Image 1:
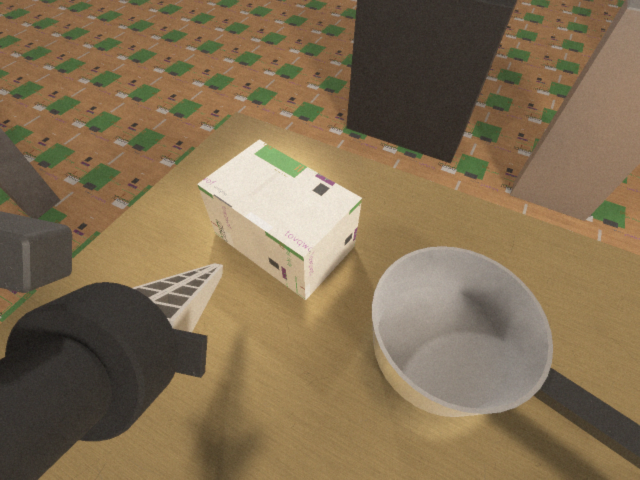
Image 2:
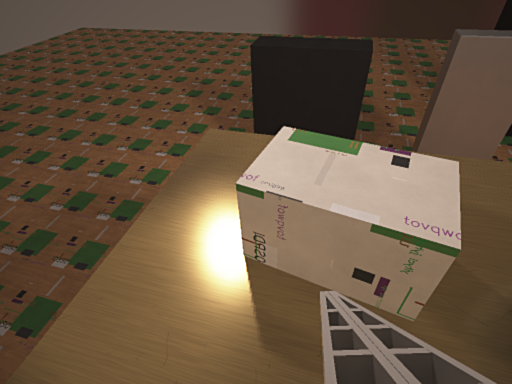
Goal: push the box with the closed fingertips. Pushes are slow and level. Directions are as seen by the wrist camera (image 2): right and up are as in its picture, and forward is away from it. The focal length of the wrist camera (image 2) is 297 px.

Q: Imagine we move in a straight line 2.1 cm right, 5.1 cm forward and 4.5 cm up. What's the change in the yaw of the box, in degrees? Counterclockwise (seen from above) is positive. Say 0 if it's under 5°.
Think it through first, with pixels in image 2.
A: The push goes from (327, 300) to (341, 207).
In image 2, it goes mostly up.
The center of mass is at (341, 212). Projected to the push's height, it's at (346, 186).
The push's line passes through the center of mass.
Pushing up, through the center of mass, slides it with almost no turn.
Answer: 0

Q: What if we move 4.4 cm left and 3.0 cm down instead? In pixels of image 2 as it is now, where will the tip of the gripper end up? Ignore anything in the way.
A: (242, 359)

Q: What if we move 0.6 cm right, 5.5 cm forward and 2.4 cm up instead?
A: (317, 236)
